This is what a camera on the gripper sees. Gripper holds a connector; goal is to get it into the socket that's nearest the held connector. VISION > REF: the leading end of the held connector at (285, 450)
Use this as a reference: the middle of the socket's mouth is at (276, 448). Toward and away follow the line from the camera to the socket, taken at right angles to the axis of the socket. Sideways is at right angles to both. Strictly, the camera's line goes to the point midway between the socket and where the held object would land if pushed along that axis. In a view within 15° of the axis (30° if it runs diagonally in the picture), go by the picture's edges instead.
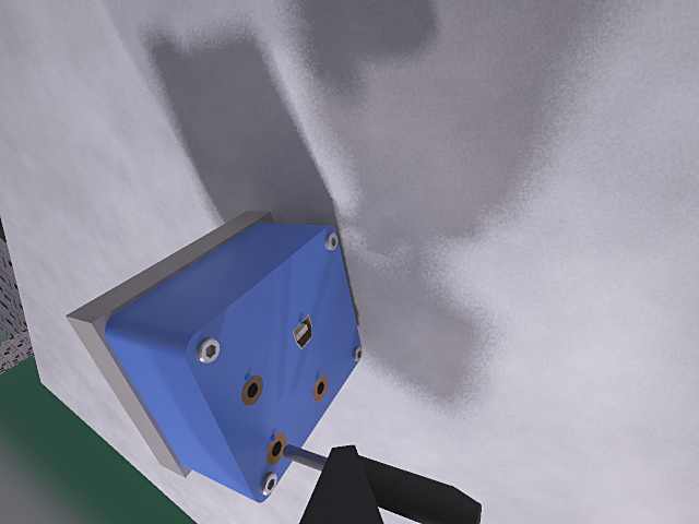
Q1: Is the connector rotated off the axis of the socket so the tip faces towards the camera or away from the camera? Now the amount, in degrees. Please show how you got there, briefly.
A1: If it were straight, the connector would be seen about 58° from end-on
It's seen about 58° from end-on
Its tail end leans 58 - 58 = 0°
Answer: 0°
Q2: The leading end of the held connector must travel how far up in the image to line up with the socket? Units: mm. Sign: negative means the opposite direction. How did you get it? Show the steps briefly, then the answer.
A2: Tip at (285, 450), socket at (276, 448)
Gap along the axis ≈ 3.4 mm
Pushed straight in, it lands at (277, 447)
Its miss has a component of 1.7 px up in the image
Scale that way ≈ 3.57 px/mm
Offset = 1.7 / 3.57 = 0.5 mm
Answer: -0.5
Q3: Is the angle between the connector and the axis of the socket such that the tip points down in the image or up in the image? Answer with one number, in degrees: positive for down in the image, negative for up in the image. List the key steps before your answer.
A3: Tip at (285, 450)
50 mm back along its center line: (443, 507)
If it were straight, that would be at (441, 512)
The difference has a component of 5.8 px up in the image
At about 4.54 px/mm, that's 5.8 / 4.54 = 1.3 mm
Its tail end leans asin(1.3 / 50) = 1° that way, so its tip points down in the image
Answer: 1
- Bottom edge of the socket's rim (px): (273, 456)
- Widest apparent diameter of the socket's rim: 16 px
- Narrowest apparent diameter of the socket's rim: 8 px
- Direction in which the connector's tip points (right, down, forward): [-0.89, -0.06, 0.46]
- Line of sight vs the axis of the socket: 56°
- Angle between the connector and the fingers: 63°
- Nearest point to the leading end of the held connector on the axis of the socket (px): (285, 452)
